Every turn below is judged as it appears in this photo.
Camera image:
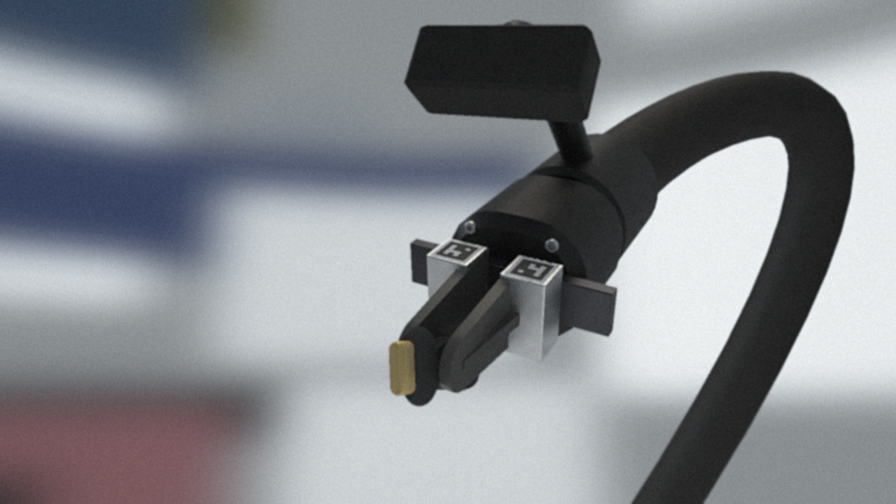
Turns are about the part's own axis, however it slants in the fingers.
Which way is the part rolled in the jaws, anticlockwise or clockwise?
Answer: Anticlockwise
